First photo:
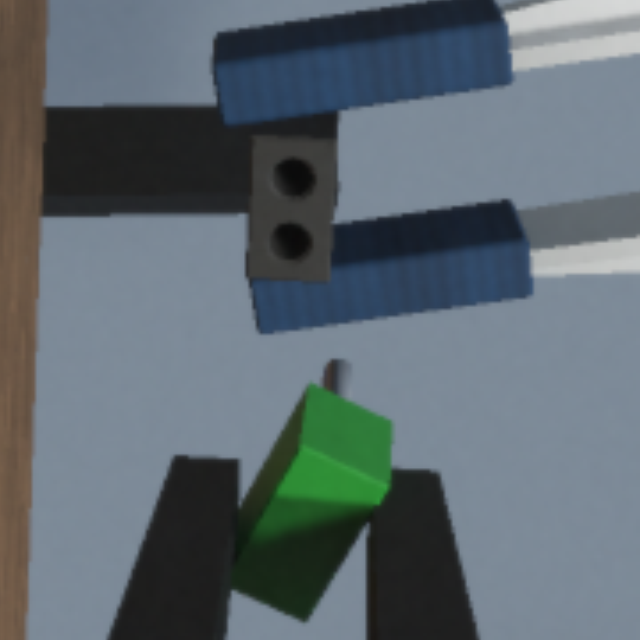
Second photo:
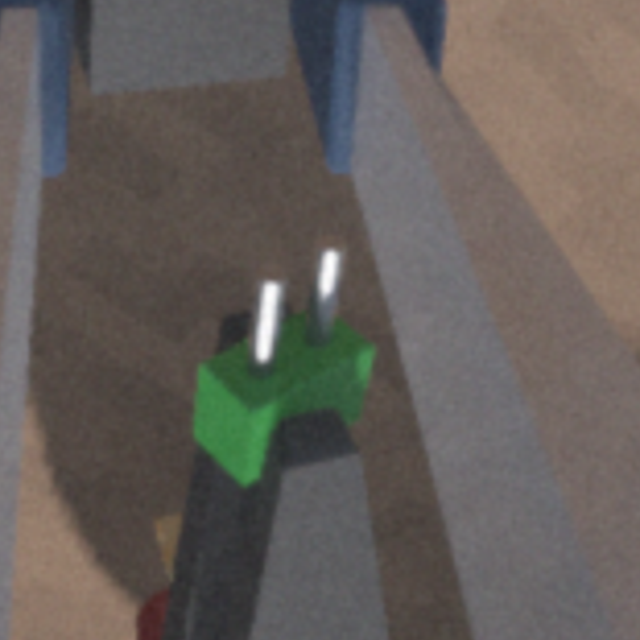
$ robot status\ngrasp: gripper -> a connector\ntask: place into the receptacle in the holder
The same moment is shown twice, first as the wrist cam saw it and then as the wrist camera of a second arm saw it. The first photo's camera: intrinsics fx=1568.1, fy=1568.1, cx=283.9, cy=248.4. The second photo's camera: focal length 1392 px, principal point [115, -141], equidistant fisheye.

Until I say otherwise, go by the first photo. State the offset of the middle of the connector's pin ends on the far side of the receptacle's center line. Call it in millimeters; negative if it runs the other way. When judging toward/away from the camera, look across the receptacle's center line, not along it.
+13
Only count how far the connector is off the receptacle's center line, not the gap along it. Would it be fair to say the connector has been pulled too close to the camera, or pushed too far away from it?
pushed
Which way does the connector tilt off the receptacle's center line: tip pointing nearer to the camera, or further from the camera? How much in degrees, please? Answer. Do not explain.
0°
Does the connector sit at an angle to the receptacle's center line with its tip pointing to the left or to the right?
Right
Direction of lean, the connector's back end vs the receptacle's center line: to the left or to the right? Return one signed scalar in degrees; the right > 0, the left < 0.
-3
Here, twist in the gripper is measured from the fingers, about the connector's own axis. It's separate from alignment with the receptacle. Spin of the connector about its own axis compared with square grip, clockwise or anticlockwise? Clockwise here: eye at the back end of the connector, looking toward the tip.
Clockwise
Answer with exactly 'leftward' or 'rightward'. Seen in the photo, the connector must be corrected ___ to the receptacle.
leftward
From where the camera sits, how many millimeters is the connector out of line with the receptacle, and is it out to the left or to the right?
5 mm, to the right
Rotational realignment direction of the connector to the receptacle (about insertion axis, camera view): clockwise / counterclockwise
counterclockwise
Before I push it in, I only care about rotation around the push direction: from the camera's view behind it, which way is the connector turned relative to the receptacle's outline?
Clockwise
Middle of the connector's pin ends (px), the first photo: [321, 401]
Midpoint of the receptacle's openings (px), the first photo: [290, 211]
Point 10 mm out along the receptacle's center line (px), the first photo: [287, 244]
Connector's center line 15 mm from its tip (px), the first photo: [311, 474]
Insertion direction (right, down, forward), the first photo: [0.04, -0.39, 0.92]
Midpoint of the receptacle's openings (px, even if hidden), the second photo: [176, 60]
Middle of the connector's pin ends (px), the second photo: [302, 258]
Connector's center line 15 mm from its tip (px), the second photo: [287, 361]
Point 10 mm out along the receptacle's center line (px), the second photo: [173, 148]
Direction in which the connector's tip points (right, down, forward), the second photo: [0.02, -0.91, -0.42]
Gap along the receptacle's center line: 22 mm
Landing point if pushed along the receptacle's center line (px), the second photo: [321, 72]
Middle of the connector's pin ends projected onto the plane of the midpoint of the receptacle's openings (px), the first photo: [325, 312]
